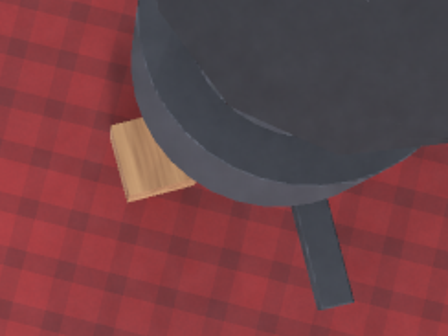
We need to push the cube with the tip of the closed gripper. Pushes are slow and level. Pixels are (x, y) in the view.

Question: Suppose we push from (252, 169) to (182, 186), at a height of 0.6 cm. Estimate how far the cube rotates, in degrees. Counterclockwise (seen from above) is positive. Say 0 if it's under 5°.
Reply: -21
